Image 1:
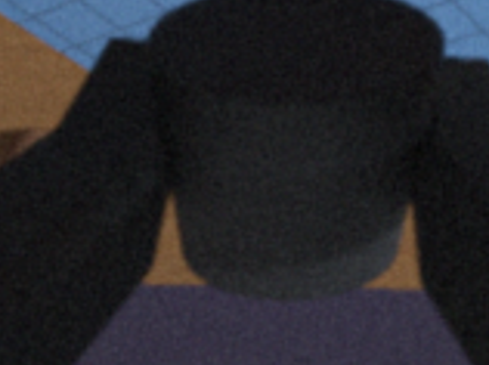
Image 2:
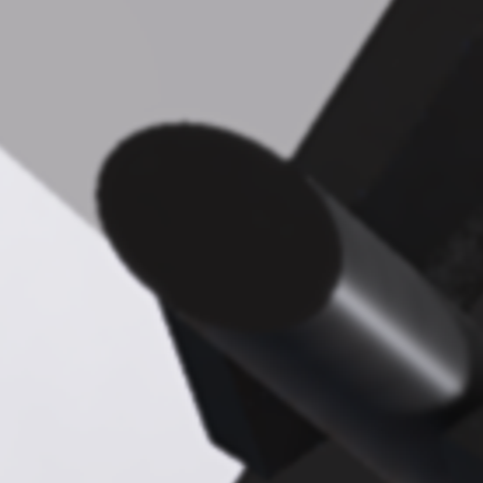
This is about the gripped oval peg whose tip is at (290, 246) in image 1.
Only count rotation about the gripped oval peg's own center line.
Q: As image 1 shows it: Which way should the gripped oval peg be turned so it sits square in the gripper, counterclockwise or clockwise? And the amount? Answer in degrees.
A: clockwise, 3°
